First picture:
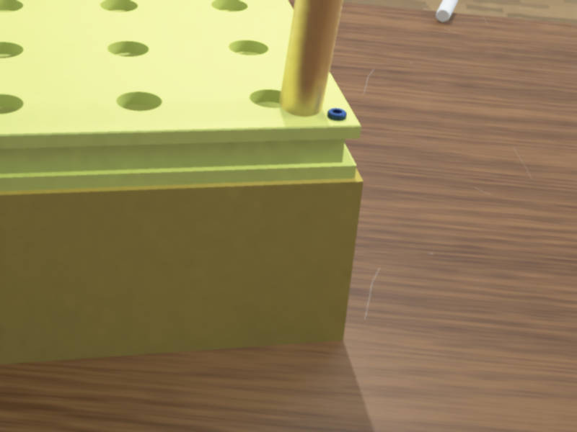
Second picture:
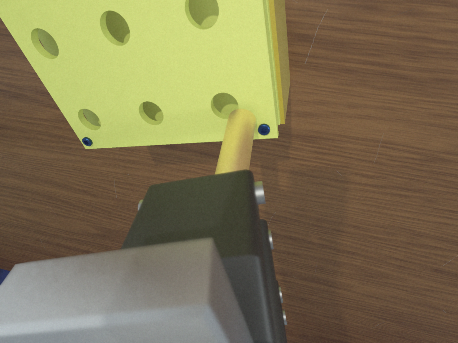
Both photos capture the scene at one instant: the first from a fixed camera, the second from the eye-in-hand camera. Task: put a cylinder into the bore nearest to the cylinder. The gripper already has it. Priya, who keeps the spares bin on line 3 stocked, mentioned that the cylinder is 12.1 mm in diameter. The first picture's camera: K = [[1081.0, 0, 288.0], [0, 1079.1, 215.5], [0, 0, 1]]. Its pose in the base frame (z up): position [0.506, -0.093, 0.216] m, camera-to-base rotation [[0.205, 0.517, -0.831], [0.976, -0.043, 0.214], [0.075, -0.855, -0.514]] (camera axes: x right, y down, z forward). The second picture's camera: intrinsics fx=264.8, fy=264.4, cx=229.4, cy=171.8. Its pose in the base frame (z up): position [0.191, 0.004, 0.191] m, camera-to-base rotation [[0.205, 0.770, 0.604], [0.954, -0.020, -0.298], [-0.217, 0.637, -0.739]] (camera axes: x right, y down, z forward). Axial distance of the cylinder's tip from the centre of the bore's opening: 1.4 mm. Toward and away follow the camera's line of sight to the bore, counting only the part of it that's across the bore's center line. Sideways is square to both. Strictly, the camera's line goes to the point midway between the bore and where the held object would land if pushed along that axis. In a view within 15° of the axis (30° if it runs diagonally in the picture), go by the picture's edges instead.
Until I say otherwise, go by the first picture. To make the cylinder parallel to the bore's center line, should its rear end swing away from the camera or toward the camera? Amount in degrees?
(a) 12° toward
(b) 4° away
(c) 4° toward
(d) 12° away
d
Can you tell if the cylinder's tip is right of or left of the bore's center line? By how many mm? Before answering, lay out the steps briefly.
Leading end at (301, 103), bore at (271, 98)
Gap along the axis ≈ 1.4 mm
Pushed straight in, it lands at (300, 107)
Its miss has a component of 29.9 px right
Scale that way ≈ 3.61 px/mm
Offset = 29.9 / 3.61 = 8.3 mm
Answer: Right, 8.3 mm
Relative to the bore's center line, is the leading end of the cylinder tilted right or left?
Left
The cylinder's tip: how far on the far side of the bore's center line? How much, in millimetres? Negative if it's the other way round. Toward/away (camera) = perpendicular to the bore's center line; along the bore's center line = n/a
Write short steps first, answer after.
The first picture: leading end at (301, 103), bore at (271, 98)
The second picture: leading end at (242, 119), bore at (224, 106)
Let g be the gap along the axis, d the offset away from the first picture's camera, and s the offset to the right in the first picture
s ≈ 8.3 mm
In the first picture it looks -0.7 mm out along the axis: 0.91 g + 0.42 d - 0.01 s = -0.7
In the second picture it looks 1.4 mm out along the axis: 0.5 g - 0.79 d - 0.35 s = 1.4
Solving: g = 1.4 mm, d = -4.5 mm
Answer: -4.5
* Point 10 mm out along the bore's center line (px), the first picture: (273, 65)
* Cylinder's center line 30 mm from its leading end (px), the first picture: (317, 9)
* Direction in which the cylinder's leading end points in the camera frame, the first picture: [-0.13, 0.73, 0.67]
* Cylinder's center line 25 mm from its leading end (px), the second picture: (233, 163)
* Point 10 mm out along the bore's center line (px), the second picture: (218, 117)
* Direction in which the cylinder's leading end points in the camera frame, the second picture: [0.16, -0.79, 0.60]
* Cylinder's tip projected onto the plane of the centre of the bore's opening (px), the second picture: (242, 118)
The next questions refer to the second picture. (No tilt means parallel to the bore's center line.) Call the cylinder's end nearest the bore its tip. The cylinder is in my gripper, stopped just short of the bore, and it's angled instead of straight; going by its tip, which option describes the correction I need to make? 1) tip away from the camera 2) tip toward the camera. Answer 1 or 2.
1
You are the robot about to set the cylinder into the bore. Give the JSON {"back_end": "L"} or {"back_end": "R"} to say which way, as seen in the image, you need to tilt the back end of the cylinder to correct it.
{"back_end": "L"}
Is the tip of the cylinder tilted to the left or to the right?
The tip is tilted to the left.
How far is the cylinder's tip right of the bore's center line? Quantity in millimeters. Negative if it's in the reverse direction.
9.3
